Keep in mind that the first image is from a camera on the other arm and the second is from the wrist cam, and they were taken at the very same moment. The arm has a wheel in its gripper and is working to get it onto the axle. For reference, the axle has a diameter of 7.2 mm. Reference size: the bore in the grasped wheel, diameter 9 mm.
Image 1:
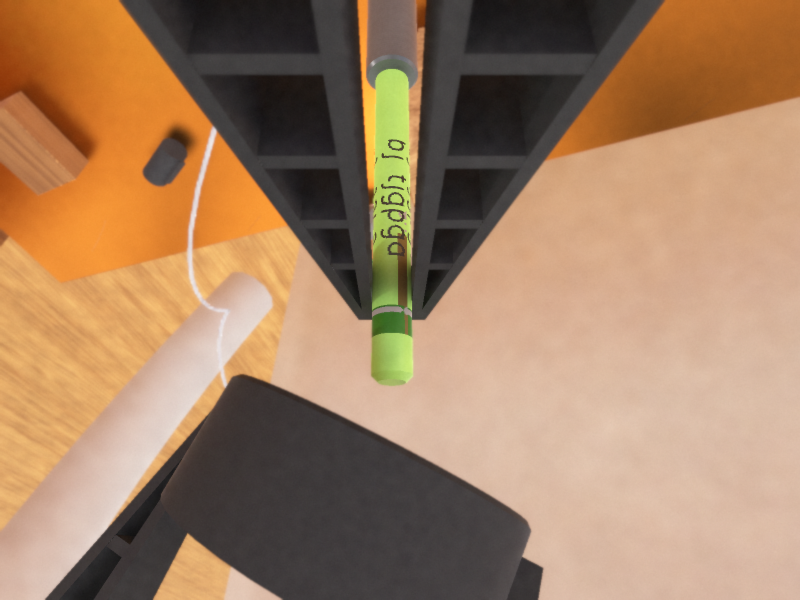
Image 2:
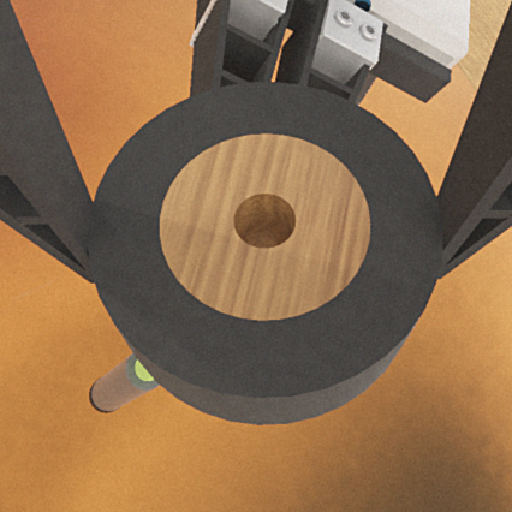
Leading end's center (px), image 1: (378, 448)
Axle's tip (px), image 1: (391, 382)
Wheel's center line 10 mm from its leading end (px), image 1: (348, 509)
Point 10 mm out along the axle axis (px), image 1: (391, 443)
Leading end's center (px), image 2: (265, 273)
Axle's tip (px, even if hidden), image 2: (248, 301)
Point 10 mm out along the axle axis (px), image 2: (272, 285)
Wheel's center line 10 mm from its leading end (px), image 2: (265, 248)
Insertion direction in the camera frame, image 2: [-0.43, 0.35, 0.83]
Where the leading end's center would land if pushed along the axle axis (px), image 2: (239, 291)
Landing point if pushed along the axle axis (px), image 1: (378, 380)

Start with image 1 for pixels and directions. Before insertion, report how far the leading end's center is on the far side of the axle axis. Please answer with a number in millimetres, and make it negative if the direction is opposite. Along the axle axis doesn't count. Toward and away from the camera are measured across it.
-1.1

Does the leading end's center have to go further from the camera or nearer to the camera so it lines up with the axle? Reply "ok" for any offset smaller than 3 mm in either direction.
ok

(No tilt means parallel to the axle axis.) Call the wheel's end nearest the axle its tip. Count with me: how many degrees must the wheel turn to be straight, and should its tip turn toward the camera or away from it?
3 degrees, away from the camera.

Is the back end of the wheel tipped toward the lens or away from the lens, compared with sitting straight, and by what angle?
Away from the lens, 3°

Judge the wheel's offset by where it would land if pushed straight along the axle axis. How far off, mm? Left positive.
2.2 mm

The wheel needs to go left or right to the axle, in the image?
Right

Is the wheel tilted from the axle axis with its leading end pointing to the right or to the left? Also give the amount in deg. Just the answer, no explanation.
26° right

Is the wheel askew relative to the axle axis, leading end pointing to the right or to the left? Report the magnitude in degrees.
26° right
